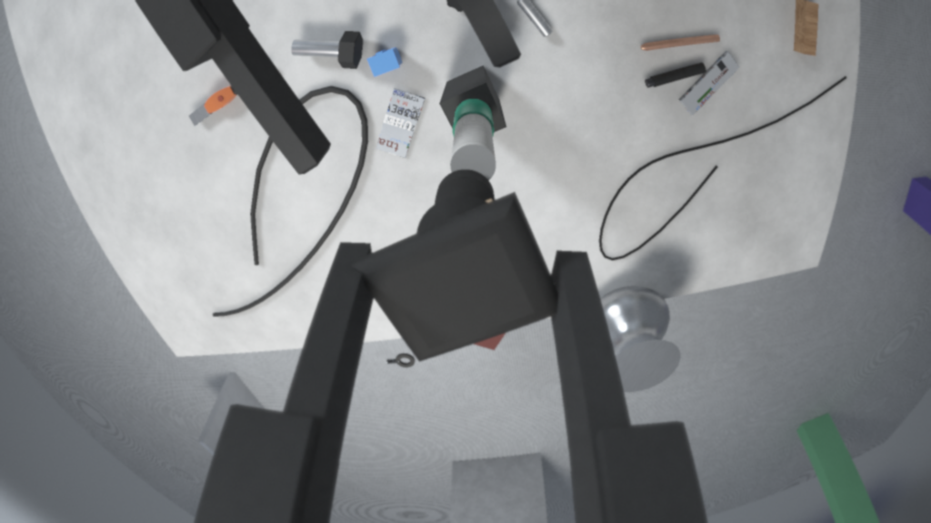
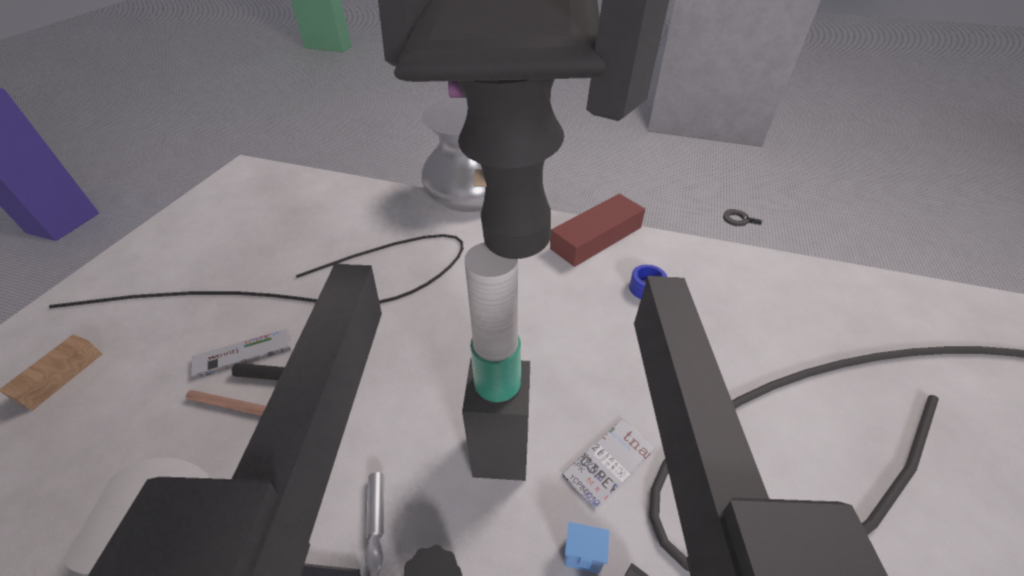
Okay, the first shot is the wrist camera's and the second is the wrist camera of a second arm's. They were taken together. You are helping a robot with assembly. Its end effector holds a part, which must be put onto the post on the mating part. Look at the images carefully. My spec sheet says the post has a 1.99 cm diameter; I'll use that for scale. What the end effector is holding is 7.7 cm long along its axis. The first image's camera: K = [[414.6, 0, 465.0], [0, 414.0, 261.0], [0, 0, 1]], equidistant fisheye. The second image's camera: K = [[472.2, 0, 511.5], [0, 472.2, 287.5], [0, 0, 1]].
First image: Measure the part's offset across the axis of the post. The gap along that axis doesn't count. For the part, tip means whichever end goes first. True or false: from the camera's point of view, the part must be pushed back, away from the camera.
False
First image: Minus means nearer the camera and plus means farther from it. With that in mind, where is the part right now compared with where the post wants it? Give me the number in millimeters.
+14 mm
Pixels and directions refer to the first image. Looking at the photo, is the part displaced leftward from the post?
Yes
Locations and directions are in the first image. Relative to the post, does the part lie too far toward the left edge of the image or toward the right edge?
It lies too far toward the left edge.
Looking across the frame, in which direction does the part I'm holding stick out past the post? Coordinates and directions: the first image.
To the left.
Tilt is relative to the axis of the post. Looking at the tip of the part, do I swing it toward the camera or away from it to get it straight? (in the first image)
Toward
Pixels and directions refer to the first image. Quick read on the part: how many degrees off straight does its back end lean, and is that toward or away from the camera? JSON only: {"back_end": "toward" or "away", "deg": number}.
{"back_end": "toward", "deg": 5}
